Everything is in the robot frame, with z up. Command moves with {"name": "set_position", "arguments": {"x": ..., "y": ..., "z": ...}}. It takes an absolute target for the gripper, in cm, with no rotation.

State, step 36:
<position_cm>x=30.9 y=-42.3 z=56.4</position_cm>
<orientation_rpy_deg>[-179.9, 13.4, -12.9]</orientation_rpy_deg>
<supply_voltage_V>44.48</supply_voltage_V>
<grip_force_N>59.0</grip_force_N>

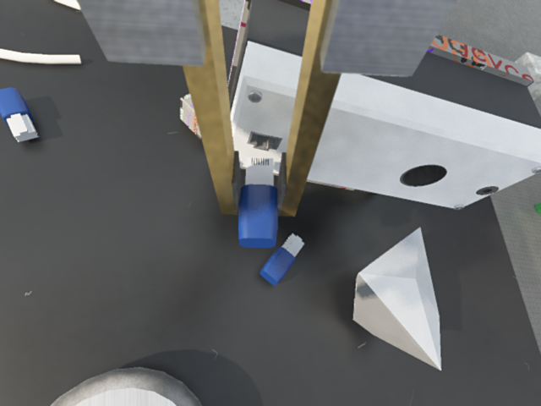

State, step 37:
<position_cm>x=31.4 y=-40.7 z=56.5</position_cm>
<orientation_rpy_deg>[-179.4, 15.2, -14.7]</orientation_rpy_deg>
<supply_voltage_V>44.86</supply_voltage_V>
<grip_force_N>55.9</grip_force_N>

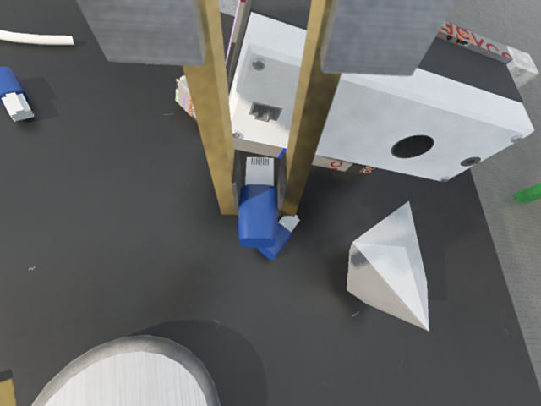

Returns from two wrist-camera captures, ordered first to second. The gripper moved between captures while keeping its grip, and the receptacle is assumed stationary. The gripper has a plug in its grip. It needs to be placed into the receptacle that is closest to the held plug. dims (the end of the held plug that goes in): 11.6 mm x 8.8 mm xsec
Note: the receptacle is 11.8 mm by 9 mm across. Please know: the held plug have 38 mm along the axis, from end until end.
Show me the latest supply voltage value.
44.86 V
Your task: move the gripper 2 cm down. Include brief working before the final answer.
Now at x=31.4 y=-40.7 z=56.5
Move by x=0.0 y=0.0 z=-2.0
x: 31.4 + 0.0 = 31.4
y: -40.7 + 0.0 = -40.7
z: 56.5 - 2.0 = 54.5
Final answer: {"name": "set_position", "arguments": {"x": 31.4, "y": -40.7, "z": 54.5}}
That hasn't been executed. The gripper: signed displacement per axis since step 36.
x=0.5 y=1.6 z=0.1
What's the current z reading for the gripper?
56.5 cm
